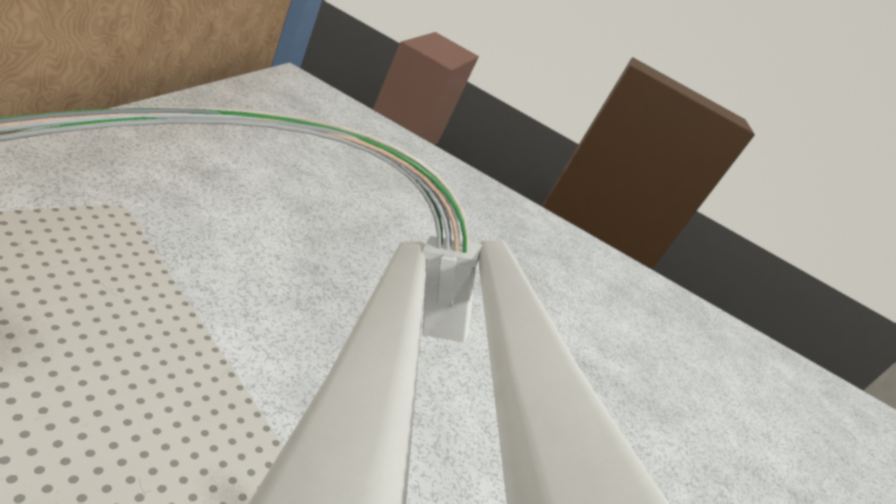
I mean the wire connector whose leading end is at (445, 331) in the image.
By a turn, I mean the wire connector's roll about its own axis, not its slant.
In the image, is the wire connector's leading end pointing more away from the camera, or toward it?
Away
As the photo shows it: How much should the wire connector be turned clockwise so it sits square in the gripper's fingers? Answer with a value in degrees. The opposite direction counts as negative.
-12
